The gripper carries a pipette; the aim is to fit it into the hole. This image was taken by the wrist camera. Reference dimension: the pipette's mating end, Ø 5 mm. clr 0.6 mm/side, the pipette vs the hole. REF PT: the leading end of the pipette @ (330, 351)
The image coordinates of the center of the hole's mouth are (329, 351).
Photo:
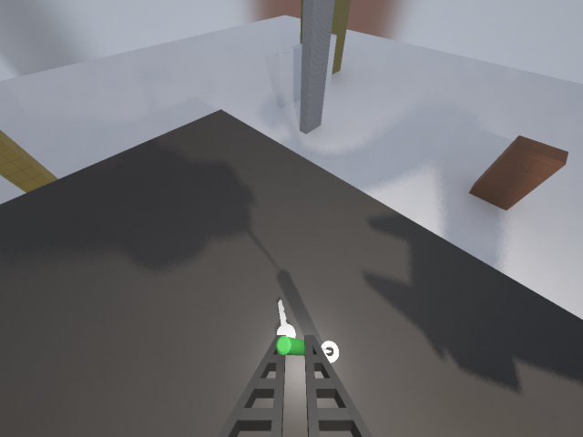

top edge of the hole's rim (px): (329, 346)
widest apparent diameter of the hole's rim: 10 px
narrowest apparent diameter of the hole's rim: 8 px
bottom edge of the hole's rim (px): (330, 356)
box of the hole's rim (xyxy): [325, 346, 333, 356]
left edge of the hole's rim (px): (325, 351)
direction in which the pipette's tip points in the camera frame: [0.37, 0.53, 0.77]
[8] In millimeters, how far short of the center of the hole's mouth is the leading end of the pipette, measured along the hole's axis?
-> Hard to tell when looking along the axis: roughly 0 to 11 mm. A look from the side would help.
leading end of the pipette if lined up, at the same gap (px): (330, 350)
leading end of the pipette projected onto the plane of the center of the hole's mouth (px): (329, 352)
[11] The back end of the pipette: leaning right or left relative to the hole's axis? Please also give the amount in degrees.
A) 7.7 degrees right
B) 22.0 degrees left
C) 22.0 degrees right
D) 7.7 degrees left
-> B
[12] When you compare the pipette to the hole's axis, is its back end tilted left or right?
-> left
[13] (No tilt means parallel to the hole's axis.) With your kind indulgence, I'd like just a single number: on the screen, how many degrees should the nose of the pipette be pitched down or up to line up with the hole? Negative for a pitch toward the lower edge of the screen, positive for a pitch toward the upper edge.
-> -2.7°
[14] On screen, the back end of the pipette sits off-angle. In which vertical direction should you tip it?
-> Up
